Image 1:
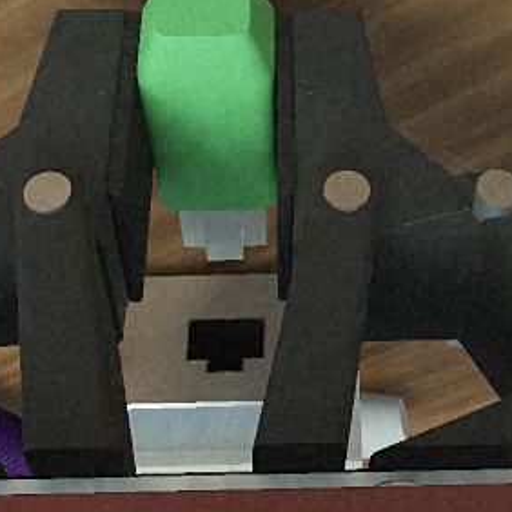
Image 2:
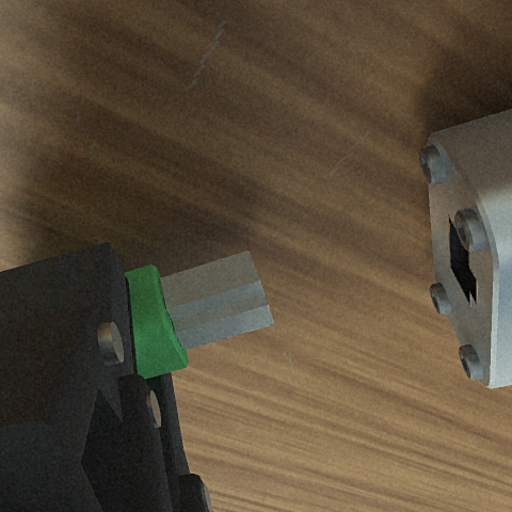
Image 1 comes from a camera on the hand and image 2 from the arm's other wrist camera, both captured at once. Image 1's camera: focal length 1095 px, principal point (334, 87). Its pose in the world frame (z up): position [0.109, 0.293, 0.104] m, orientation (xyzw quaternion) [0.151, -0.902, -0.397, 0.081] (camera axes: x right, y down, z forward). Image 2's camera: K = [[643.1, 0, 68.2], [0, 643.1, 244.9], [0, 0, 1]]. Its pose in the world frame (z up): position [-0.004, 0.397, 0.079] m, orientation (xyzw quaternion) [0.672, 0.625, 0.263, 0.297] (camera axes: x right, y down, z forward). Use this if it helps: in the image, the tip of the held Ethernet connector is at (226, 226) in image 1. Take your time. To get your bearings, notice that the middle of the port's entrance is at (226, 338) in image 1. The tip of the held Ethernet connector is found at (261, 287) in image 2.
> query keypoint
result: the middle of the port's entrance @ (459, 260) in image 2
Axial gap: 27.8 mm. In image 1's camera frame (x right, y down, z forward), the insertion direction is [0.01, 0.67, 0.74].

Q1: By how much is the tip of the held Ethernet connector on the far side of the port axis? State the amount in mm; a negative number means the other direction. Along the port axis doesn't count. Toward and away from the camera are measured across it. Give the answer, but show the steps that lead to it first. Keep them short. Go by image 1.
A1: Image 1: leading end at (226, 226), port at (226, 338)
Image 2: leading end at (261, 287), port at (459, 260)
Let g be the gap along the axis, d the offset away from image 1's camera, and s the offset to the right in image 1
s ≈ 2.5 mm
In image 1 it looks 15.5 mm out along the axis: 0.5 g + 0.87 d - 0.01 s = 15.5
In image 2 it looks 27.2 mm out along the axis: 0.98 g + 0.14 d - 0.14 s = 27.2
Solving: g = 27.8 mm, d = 1.8 mm
Answer: +1.8

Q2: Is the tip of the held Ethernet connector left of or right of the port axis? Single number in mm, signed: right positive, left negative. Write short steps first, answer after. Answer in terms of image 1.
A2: Leading end at (226, 226), port at (226, 338)
Gap along the axis ≈ 27.8 mm
Pushed straight in, it lands at (239, 325)
Its miss has a component of 15.7 px right
Scale that way ≈ 6.25 px/mm
Offset = 15.7 / 6.25 = 2.5 mm
Answer: +2.5

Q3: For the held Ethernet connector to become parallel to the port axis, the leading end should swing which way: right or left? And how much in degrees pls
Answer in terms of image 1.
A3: Right, 1°

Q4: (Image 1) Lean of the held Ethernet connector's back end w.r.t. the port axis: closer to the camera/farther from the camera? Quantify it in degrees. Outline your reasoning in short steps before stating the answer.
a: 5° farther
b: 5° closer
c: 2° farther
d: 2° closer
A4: Leading end at (226, 226)
30 mm back along its center line: (213, 101)
If it were straight, that would be at (206, 85)
The difference has a component of 15.7 px closer to the camera
At about 6.05 px/mm, that's 15.7 / 6.05 = 2.6 mm
Its back end leans asin(2.6 / 30) = 5° that way, so its leading end points farther from the camera
Answer: b
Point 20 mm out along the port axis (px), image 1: (215, 270)
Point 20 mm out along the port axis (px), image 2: (318, 294)
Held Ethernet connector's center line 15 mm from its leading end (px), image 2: (172, 314)
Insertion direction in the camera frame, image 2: [0.91, -0.27, -0.31]
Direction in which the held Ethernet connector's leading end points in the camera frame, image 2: [0.92, -0.31, -0.24]
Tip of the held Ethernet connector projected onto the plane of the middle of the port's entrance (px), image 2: (453, 239)

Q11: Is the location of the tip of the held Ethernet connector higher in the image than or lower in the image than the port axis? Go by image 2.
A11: Higher

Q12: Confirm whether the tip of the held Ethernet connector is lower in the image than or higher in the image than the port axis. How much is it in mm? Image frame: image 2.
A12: Higher, 3.1 mm

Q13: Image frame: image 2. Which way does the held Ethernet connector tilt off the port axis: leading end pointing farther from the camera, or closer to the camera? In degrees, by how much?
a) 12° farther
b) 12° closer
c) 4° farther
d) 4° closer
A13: c
